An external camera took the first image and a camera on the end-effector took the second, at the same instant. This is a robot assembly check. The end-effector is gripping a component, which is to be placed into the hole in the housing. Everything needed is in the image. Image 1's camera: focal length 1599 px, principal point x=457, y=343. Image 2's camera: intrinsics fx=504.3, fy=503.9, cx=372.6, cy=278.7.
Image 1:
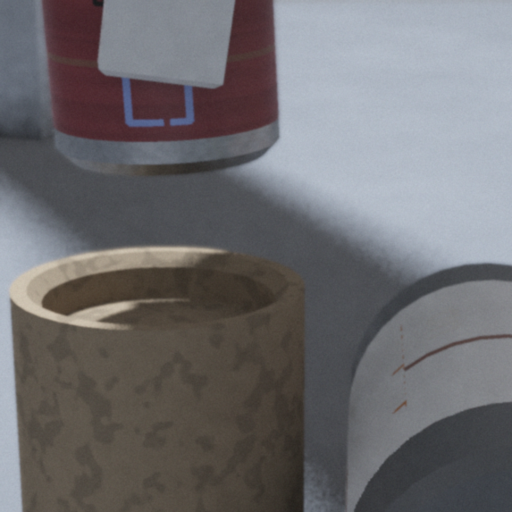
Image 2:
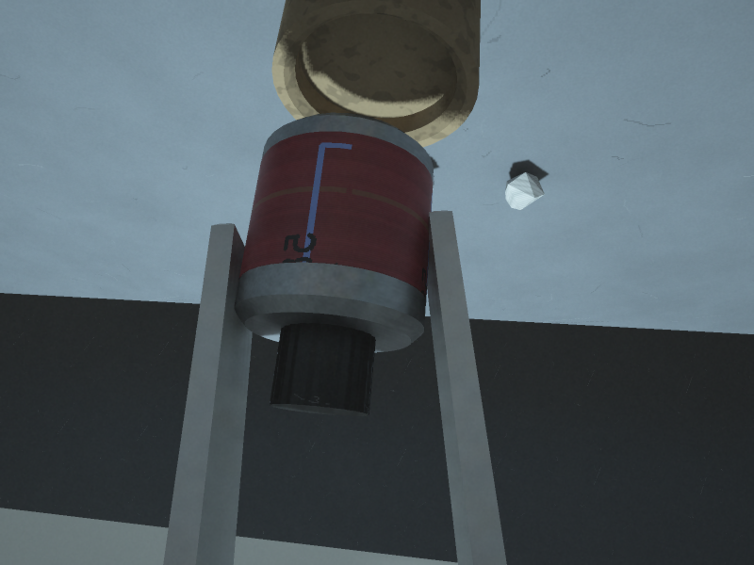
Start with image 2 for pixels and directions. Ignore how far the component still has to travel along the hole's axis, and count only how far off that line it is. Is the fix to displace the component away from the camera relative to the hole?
Yes

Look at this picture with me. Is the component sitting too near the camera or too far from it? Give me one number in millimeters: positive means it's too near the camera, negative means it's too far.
+2 mm

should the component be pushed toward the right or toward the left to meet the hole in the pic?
toward the right

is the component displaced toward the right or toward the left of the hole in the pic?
toward the left

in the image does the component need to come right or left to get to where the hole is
right

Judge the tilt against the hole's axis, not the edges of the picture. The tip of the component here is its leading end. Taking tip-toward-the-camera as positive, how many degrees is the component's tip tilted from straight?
3 degrees
